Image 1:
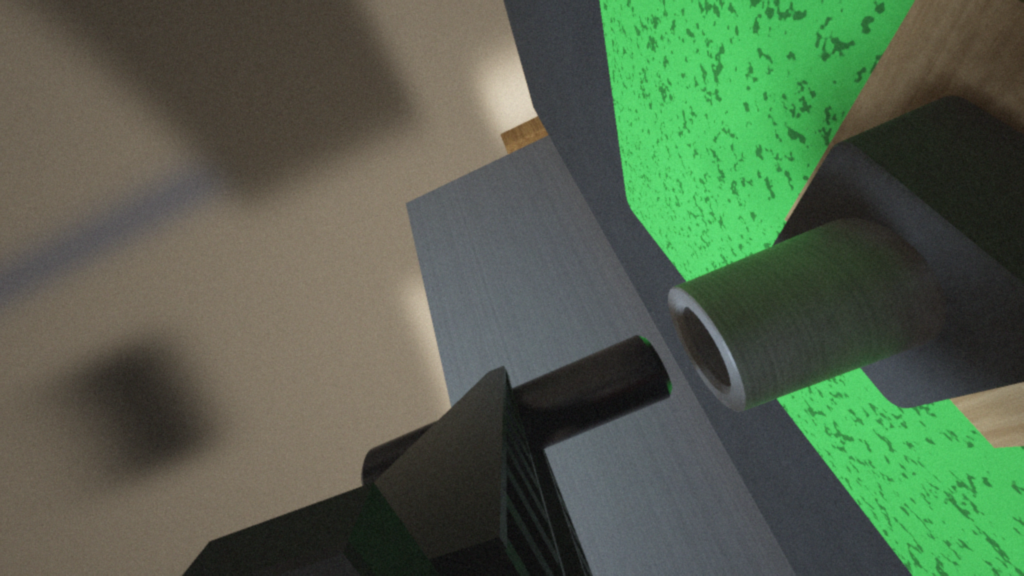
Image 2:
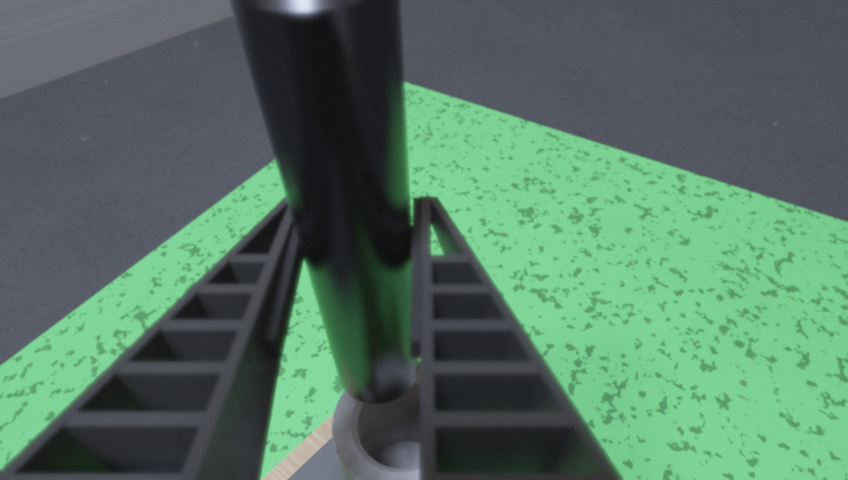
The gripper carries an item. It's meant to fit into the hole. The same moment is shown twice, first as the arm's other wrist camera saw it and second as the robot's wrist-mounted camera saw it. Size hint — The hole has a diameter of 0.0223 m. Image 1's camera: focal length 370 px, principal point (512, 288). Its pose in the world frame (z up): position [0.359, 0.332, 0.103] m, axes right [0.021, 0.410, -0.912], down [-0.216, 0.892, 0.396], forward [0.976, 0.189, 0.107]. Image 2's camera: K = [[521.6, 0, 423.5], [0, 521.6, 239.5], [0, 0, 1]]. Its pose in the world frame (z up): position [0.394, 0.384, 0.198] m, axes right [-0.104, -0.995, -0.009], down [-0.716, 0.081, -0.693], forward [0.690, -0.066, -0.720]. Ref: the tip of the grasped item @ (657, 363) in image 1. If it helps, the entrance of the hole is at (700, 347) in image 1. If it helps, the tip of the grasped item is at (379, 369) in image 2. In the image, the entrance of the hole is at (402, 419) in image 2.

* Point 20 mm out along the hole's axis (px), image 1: (628, 375)
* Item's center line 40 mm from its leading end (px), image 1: (531, 415)
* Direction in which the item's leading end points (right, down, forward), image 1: [0.91, -0.41, -0.09]
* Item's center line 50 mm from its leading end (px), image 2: (355, 226)
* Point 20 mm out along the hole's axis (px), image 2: (398, 379)
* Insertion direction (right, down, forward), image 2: [0.01, 0.69, 0.72]
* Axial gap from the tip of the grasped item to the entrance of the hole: 10.3 mm
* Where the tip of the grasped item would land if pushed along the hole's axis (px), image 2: (381, 389)
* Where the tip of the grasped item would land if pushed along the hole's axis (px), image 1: (691, 349)
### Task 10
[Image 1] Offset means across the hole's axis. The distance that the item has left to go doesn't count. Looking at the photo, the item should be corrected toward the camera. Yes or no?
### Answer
Yes
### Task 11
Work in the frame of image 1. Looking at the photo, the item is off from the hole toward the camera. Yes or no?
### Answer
No
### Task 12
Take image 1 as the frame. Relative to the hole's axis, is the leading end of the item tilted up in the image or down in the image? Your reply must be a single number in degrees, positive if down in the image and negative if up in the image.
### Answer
-1
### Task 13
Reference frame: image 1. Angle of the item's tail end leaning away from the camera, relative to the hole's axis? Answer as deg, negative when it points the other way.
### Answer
-1
